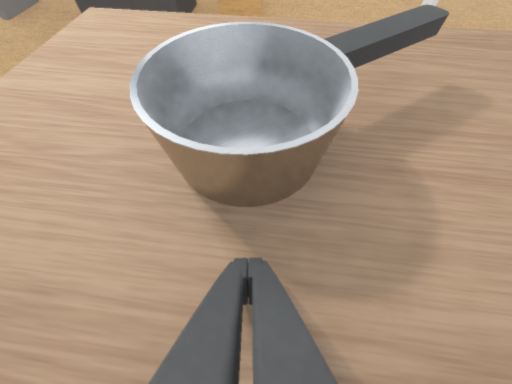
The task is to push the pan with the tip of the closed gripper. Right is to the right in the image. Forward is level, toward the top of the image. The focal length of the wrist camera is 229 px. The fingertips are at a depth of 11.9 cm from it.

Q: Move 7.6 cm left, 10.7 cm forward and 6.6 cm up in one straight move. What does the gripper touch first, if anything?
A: The pan
